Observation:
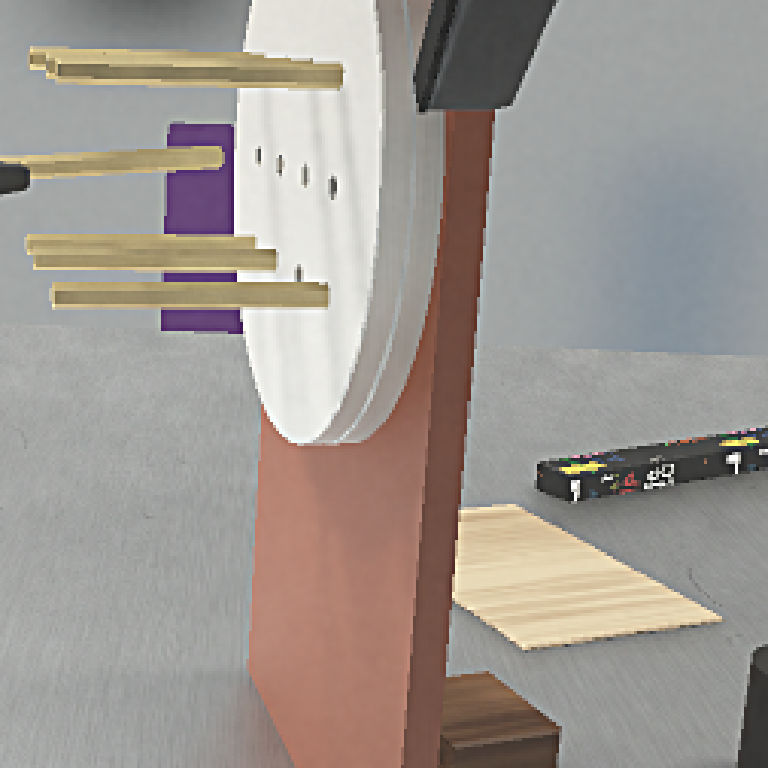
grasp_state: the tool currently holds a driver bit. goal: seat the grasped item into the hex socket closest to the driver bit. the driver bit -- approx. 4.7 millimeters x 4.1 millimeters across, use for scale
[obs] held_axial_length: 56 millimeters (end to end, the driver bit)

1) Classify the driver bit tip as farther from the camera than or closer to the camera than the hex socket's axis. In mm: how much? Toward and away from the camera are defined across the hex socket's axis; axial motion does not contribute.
Can't tell exactly from this view: probably between 5 mm closer and 6 mm farther. A closer look or another angle would help.
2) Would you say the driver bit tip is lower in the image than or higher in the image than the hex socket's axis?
higher
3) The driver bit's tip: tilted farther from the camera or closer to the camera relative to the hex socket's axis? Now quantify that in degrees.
farther, 14.0°
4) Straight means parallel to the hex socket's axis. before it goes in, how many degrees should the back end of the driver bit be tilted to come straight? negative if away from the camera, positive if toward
-14.0°
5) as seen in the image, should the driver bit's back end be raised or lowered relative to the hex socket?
it should be raised.
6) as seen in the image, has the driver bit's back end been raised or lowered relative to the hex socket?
it's been lowered.
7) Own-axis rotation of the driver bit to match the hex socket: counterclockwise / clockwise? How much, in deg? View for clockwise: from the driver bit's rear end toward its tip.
Hard to tell from this view: probably between 29.0° clockwise and 32.0° counterclockwise. A closer look or another angle would help.
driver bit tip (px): (219, 156)
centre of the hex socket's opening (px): (280, 165)
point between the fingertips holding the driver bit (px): (17, 171)
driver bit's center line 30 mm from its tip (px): (82, 164)
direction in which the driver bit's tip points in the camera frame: [0.93, -0.10, 0.36]
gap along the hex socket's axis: 13 mm
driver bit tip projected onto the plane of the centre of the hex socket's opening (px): (280, 157)
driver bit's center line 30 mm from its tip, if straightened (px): (74, 154)
